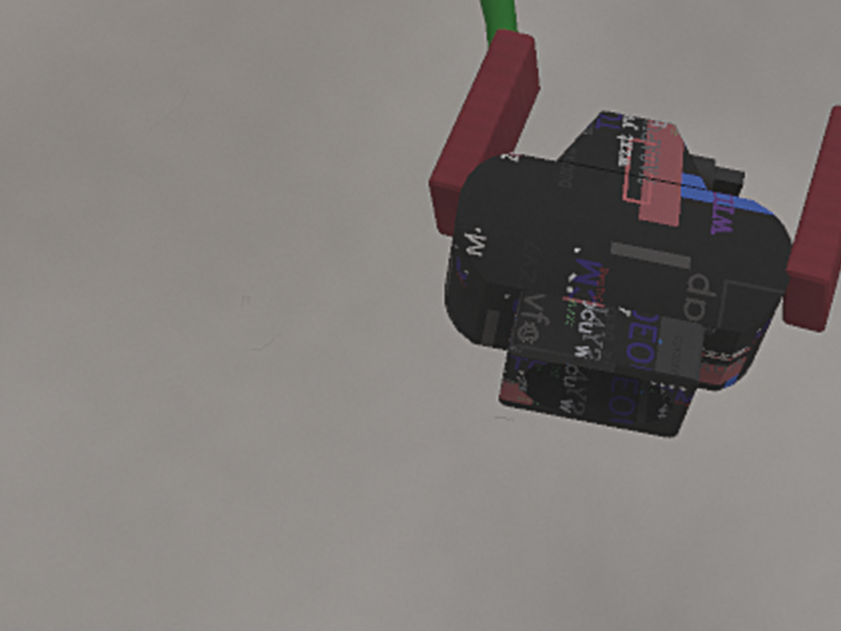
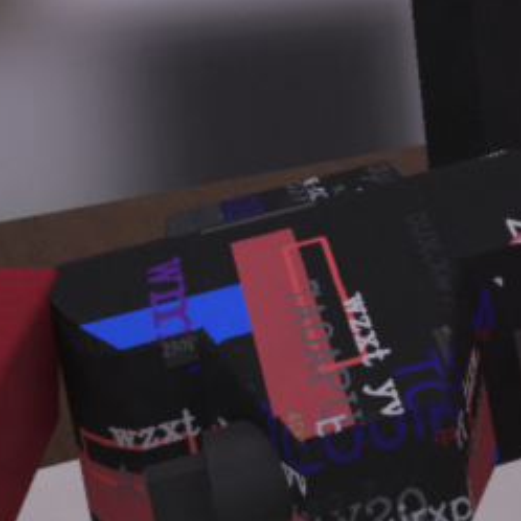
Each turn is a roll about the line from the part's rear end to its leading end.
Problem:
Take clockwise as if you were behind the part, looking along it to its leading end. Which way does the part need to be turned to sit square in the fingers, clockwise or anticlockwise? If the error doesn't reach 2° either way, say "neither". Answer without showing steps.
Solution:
clockwise

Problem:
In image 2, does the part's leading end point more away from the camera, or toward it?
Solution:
away

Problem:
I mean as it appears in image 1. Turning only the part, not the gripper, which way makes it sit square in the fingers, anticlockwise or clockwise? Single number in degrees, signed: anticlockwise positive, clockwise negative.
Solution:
11

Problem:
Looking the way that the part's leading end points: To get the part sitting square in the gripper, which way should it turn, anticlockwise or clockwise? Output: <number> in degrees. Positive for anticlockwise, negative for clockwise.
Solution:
-11

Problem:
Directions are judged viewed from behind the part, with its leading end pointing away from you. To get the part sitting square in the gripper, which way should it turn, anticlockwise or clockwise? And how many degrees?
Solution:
11° clockwise
